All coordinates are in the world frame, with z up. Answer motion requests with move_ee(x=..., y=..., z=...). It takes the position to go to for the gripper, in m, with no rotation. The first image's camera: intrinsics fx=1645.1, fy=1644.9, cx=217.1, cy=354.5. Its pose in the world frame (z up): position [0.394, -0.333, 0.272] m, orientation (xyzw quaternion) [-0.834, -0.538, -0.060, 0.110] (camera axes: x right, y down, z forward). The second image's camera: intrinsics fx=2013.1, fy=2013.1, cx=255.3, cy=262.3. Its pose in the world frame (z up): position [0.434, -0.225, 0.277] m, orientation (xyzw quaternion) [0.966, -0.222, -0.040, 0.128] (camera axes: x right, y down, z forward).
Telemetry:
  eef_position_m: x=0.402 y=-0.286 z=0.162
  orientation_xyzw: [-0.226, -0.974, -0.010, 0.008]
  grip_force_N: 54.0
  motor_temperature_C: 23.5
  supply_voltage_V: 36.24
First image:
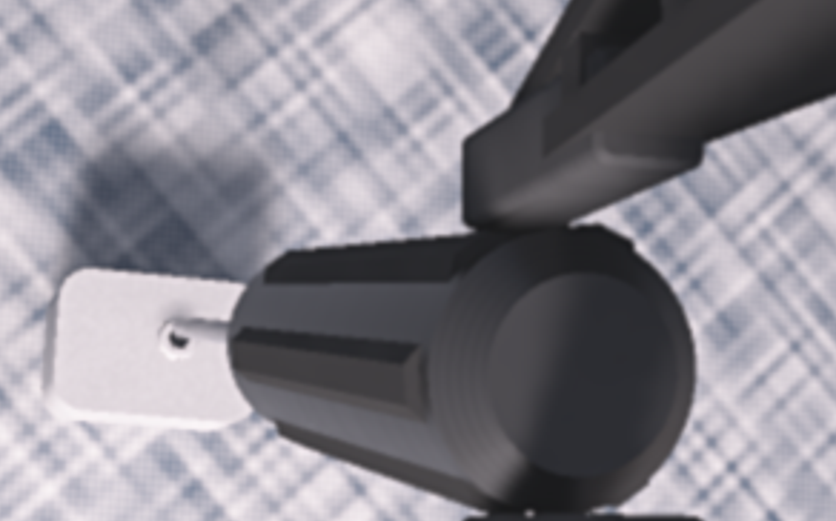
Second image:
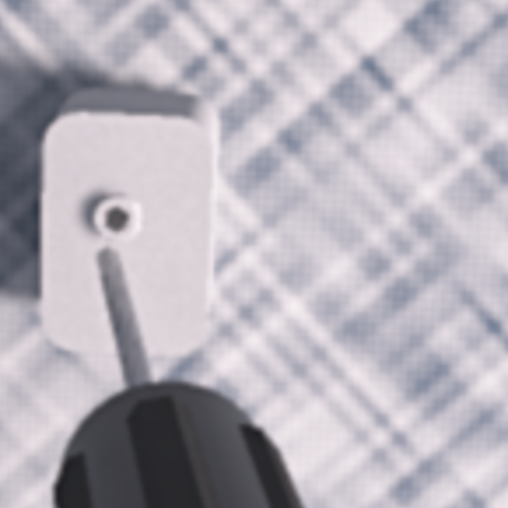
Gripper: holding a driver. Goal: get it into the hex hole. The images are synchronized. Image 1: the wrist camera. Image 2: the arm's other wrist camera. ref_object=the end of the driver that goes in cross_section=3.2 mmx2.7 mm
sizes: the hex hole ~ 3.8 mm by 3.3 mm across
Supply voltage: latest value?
36.24 V
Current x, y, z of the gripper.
x=0.402 y=-0.286 z=0.162
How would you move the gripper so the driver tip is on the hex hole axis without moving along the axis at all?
move_ee(x=0.403, y=-0.284, z=0.162)
